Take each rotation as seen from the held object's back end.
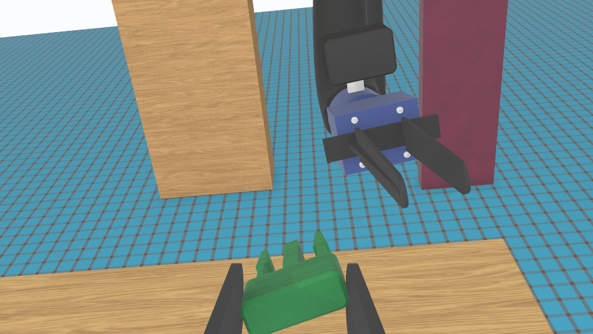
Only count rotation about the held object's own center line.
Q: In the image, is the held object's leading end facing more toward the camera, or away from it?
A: Away
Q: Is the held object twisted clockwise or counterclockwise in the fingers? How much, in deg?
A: Counterclockwise, 20°
